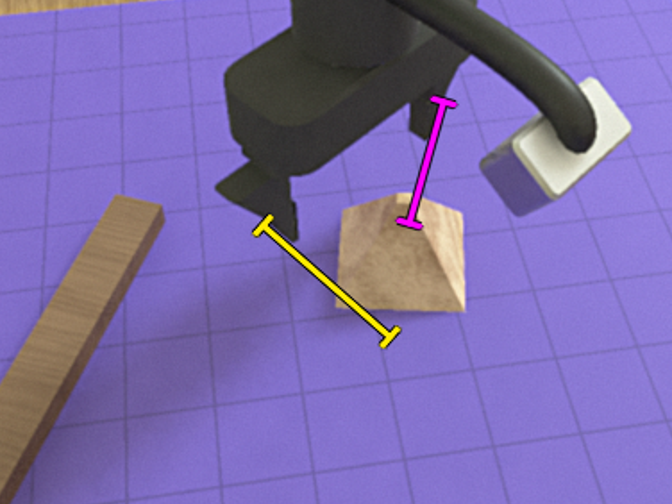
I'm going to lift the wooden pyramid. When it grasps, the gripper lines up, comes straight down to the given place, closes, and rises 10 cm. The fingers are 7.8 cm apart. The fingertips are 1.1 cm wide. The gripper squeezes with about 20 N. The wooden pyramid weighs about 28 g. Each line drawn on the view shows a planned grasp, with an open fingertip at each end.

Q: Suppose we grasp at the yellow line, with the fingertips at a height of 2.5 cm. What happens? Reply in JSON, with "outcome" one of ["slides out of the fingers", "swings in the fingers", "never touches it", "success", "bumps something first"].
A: {"outcome": "never touches it"}
